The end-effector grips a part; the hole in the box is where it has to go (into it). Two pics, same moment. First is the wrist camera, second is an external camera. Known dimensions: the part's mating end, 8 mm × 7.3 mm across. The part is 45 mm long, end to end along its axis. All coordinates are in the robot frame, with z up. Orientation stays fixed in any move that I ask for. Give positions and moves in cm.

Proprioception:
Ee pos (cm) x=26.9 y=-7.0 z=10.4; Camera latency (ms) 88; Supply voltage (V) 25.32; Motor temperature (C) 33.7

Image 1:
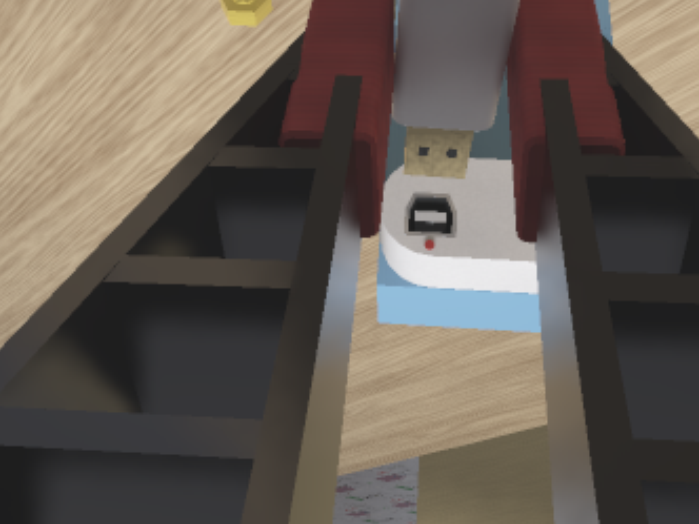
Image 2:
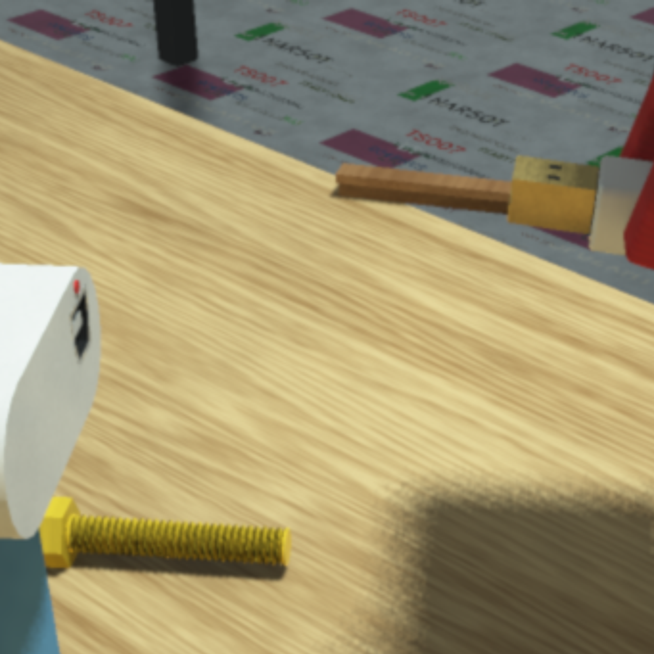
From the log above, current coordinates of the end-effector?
x=26.9 y=-7.0 z=10.4
